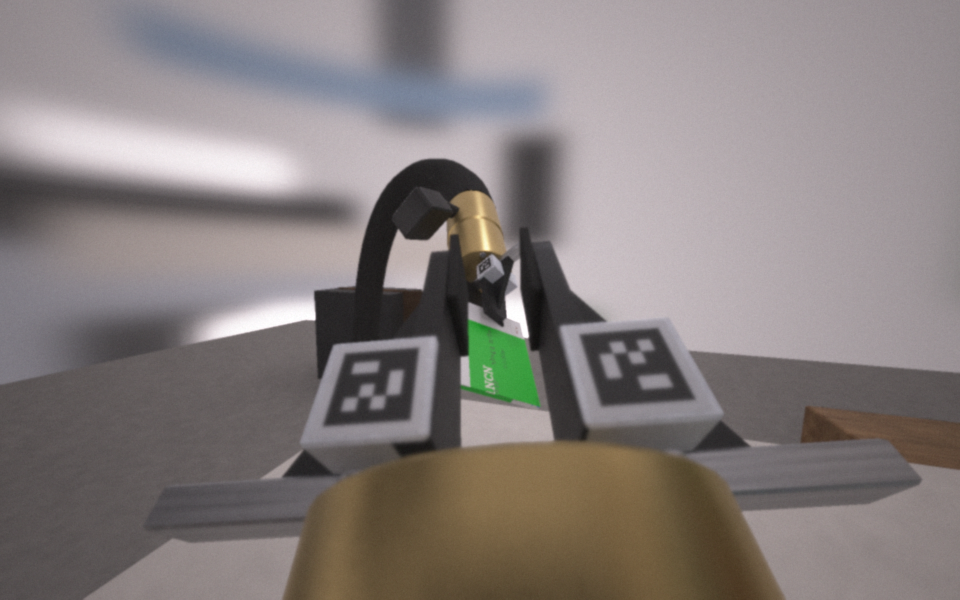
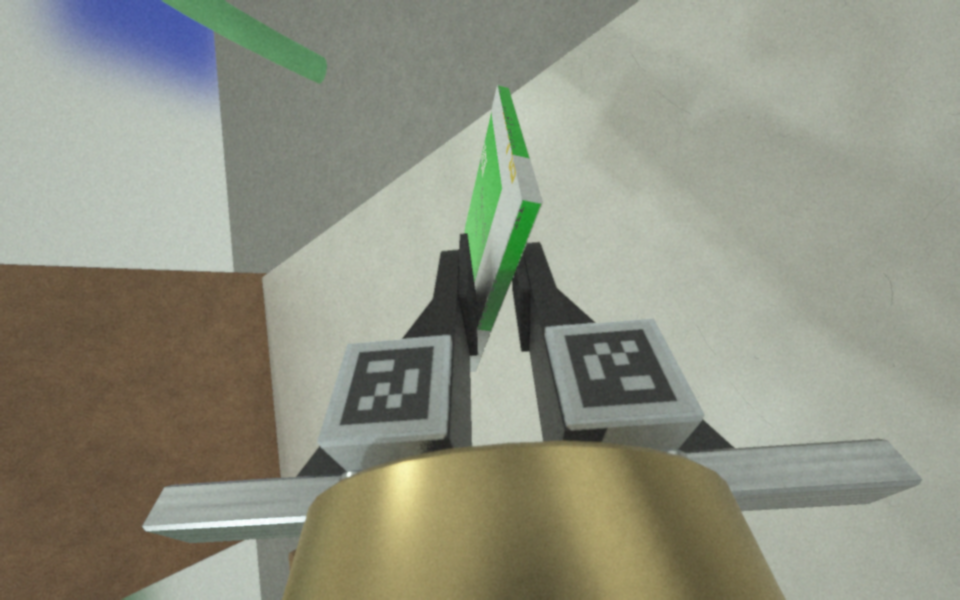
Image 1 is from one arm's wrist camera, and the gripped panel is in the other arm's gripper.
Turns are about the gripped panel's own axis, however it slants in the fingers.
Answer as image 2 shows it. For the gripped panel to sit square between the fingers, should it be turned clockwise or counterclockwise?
counterclockwise

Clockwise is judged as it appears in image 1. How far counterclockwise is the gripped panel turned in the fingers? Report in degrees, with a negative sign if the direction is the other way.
18

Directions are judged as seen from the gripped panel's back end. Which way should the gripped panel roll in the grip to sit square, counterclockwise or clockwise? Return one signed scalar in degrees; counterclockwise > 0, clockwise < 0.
18

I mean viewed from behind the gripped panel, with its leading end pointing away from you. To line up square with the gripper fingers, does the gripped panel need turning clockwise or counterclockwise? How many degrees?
18° counterclockwise

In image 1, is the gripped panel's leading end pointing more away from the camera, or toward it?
toward
